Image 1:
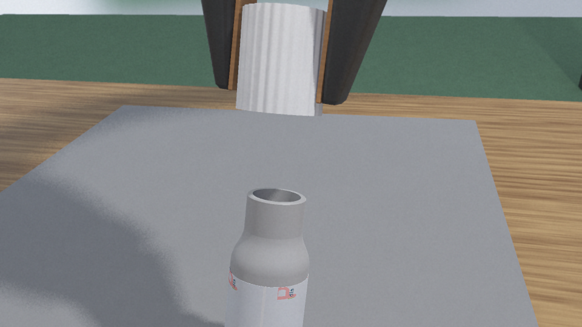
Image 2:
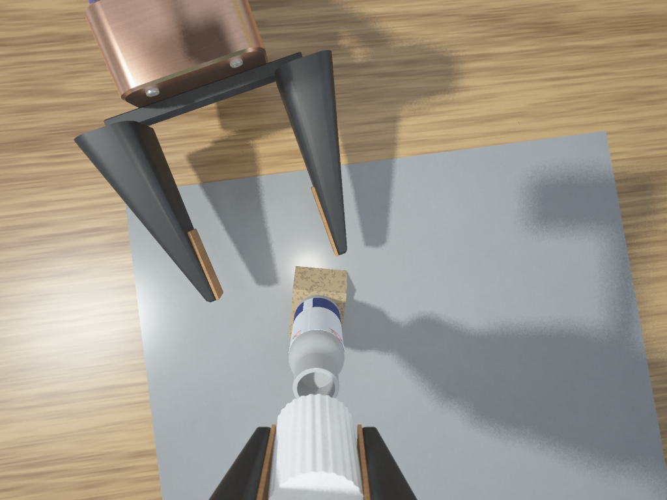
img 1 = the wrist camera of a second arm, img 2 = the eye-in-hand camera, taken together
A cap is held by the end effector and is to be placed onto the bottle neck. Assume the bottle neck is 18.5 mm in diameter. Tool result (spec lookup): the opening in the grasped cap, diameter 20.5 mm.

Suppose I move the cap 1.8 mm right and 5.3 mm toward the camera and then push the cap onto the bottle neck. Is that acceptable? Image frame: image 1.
No. That move goes the wrong way. Tilt the cap's rear end 2° toward the camera, pivoting on its leading end. Shift the cap 1.8 mm right and 5.3 mm away from the camera. Then push it straight on.
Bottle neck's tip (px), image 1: (276, 195)
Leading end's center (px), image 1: (279, 111)
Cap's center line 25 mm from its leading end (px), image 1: (286, 23)
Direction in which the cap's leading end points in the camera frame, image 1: [-0.09, 0.99, 0.15]
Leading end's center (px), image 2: (314, 425)
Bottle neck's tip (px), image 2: (316, 388)
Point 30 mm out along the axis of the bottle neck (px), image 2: (315, 448)
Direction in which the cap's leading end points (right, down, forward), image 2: [-0.05, -0.31, 0.95]
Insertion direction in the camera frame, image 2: [-0.02, -0.29, 0.96]
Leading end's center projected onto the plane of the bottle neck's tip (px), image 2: (315, 376)
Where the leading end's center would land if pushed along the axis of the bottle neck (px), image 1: (270, 199)
